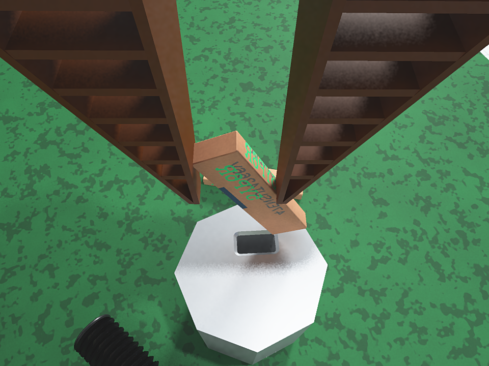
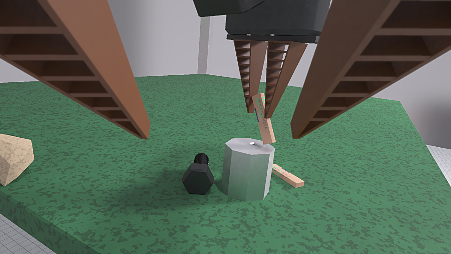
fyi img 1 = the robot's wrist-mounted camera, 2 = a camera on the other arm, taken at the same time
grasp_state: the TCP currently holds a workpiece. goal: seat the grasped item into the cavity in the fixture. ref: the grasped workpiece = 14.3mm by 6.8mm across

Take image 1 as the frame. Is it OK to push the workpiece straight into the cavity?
No. Tilt the workpiece's rear end 25° right and 8° away from the camera, pivoting on its bottom. Twist it 3° counterclockwise, as seen from its rear end. Shift the workpiece 10.9 mm left and 8.7 mm towards the camera. Then guide it straight in.
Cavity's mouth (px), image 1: x=256, y=242
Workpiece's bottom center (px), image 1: x=288, y=223
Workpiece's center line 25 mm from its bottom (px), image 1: x=263, y=198
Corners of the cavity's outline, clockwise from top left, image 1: x=236, y=234, x=274, y=232, x=276, y=250, x=237, y=253
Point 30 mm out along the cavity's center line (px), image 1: x=260, y=208
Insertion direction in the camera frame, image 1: [-0.01, 0.49, 0.87]
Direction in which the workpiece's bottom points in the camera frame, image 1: [0.43, 0.42, 0.80]
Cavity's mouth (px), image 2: x=257, y=144
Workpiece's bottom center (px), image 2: x=269, y=143
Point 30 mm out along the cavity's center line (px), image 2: x=260, y=120
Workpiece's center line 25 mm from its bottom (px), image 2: x=264, y=122
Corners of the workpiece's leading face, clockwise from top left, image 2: x=263, y=144, x=266, y=143, x=276, y=142, x=272, y=143
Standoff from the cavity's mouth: 4.7 mm
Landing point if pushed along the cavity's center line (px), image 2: x=268, y=147
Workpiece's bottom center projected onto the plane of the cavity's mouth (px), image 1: x=287, y=228
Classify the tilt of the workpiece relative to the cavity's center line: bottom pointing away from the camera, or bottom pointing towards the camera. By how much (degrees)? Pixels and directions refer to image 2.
17° towards
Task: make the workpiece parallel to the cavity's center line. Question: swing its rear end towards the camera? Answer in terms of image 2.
Yes
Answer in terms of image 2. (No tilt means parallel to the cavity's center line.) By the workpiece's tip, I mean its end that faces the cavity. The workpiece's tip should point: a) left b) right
a
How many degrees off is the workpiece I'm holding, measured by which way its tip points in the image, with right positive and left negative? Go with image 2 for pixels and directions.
21°
